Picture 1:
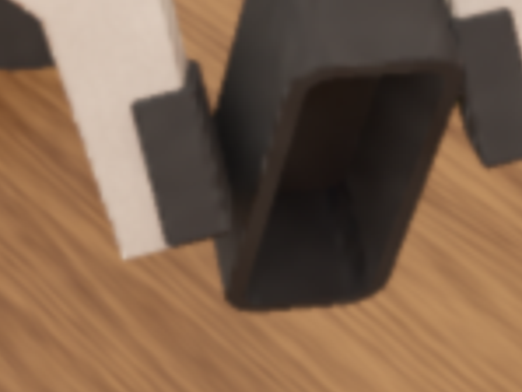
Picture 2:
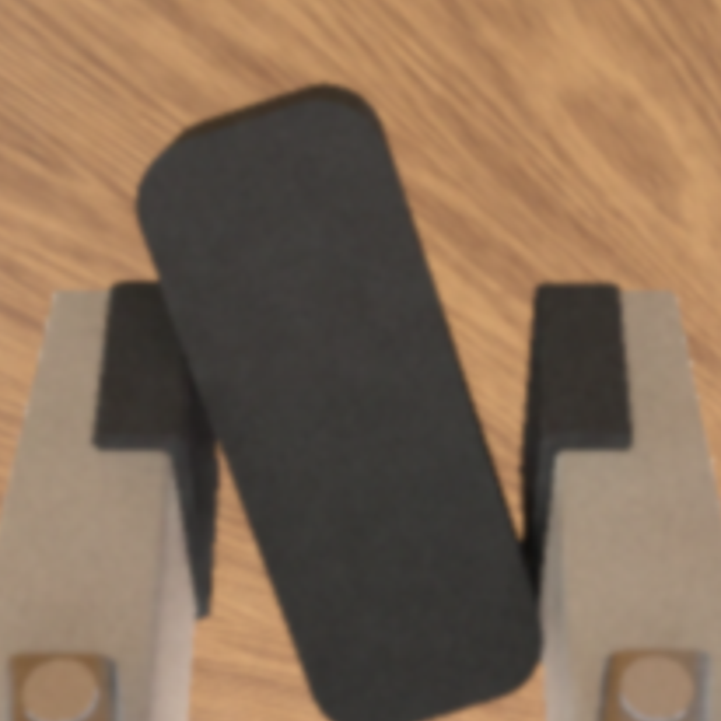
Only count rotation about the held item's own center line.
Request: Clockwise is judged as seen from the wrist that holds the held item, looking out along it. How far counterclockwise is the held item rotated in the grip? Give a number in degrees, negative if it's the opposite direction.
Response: 18.3
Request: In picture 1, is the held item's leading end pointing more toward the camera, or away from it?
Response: toward
